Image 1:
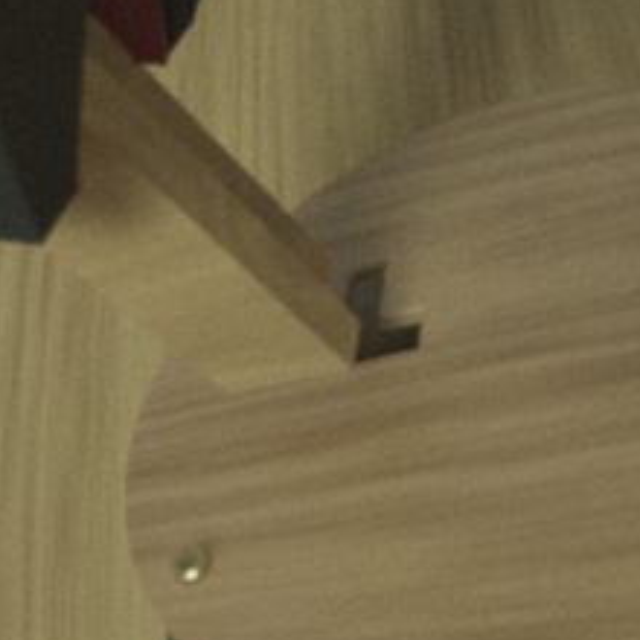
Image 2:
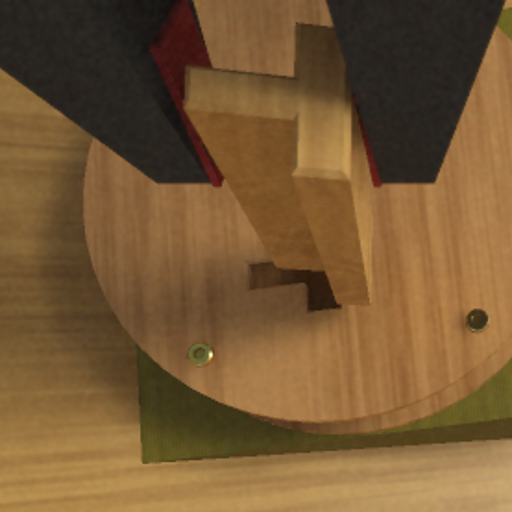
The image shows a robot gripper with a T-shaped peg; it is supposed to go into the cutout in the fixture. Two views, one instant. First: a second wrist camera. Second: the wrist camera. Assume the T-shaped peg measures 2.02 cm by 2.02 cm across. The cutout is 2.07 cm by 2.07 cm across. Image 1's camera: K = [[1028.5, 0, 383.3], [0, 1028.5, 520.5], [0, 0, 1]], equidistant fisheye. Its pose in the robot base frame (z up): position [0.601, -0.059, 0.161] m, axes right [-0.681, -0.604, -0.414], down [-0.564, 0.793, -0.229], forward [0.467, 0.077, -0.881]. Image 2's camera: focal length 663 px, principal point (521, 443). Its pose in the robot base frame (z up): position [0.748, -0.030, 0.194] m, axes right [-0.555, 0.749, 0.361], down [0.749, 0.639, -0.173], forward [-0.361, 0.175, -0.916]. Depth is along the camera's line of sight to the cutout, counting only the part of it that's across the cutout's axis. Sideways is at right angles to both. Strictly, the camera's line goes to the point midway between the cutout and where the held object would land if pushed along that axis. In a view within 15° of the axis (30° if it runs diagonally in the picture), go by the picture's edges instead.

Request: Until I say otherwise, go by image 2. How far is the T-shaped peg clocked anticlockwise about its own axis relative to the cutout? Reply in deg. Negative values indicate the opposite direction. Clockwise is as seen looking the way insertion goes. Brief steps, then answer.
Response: Across its tip, its midline runs from (281, 256) to (367, 262)
Matched to the cutout, that would run from (282, 262) to (367, 257)
So it's rolled about 7° clockwise
Final answer: -7
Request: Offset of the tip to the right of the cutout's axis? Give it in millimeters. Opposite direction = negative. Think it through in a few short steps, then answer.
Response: Tip at (325, 259), cutout at (291, 270)
Gap along the axis ≈ 8.9 mm
Pushed straight in, it lands at (336, 275)
Its miss has a component of 44.7 px to the right
Scale that way ≈ 4.23 px/mm
Offset = 44.7 / 4.23 = 10.6 mm
Final answer: +10.6
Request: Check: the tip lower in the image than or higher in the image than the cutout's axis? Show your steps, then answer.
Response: Tip at (325, 259), cutout at (291, 270)
Gap along the axis ≈ 8.9 mm
Pushed straight in, it lands at (336, 275)
Its miss has a component of 4.9 px toward the bottom of the picture
Scale that way ≈ 4.04 px/mm
Offset = 4.9 / 4.04 = 1.2 mm
Final answer: lower
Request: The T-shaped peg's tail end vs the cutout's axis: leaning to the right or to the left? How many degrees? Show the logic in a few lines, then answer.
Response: Tip at (325, 259)
50 mm back along its center line: (288, 151)
If it were straight, that would be at (226, 121)
The difference has a component of 61.0 px to the right
At about 6.72 px/mm, that's 61.0 / 6.72 = 9.1 mm
Its tail end leans asin(9.1 / 50) = 10° that way, so its tip points to the left
Final answer: right, 10°
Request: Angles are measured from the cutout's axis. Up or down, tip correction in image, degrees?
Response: Down 5°
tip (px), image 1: (305, 323)
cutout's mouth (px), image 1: (358, 312)
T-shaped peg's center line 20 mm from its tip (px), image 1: (215, 239)
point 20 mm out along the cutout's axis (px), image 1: (297, 212)
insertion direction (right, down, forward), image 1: [0.40, 0.56, 0.72]
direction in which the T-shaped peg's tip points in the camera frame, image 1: [0.51, 0.40, 0.76]
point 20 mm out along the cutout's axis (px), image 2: (258, 232)
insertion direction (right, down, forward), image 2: [0.00, 0.14, 0.99]
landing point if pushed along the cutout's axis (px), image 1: (333, 365)
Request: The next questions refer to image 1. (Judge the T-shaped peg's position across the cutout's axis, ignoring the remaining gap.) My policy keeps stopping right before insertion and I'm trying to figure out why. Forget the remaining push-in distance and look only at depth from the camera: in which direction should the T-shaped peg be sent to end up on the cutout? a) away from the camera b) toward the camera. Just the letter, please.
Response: a
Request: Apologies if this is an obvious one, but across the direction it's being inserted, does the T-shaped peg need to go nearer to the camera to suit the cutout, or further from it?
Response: further
